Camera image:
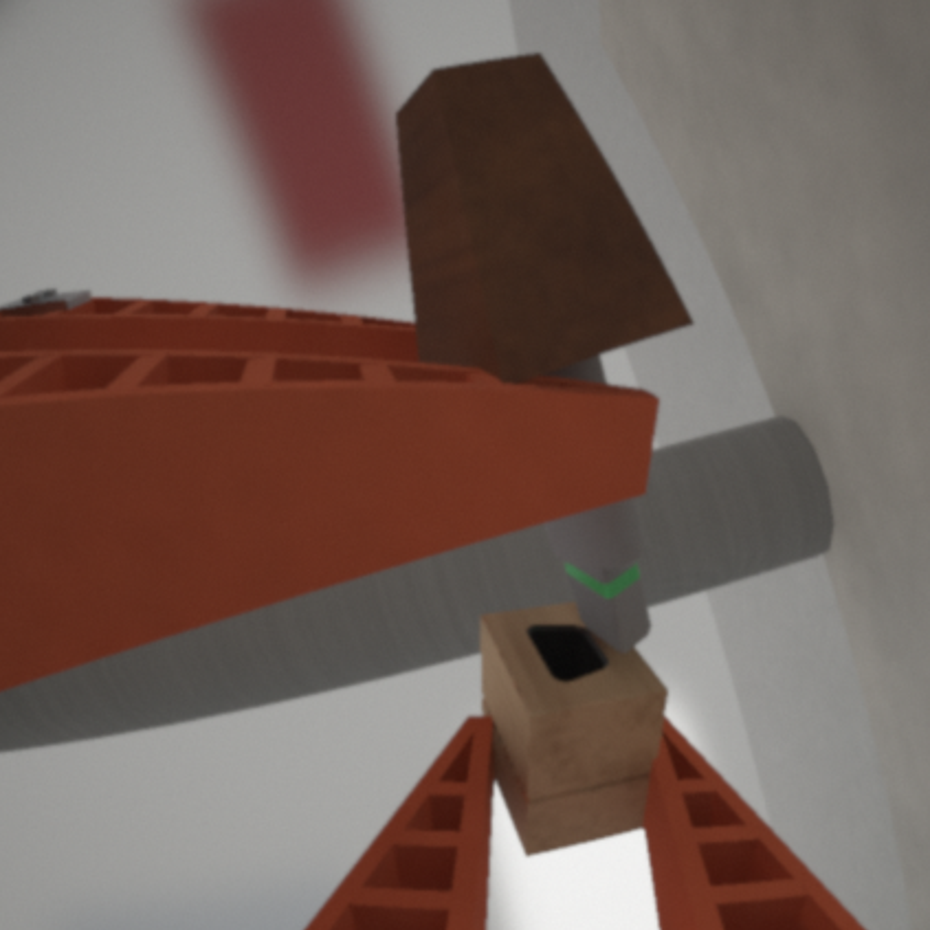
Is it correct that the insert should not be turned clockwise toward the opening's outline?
No

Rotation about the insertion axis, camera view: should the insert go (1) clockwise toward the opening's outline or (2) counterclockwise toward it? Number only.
1

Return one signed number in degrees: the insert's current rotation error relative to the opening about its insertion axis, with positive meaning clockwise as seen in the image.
-8

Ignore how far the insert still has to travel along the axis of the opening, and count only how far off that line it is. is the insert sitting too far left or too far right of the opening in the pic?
too far right

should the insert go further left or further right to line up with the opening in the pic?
further left

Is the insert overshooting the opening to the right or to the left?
right

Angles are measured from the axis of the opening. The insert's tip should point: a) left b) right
a

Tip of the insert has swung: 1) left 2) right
2

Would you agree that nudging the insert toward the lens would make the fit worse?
No

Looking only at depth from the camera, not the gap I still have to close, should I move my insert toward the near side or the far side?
Toward the near side.

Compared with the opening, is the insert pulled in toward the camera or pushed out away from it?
Pushed out
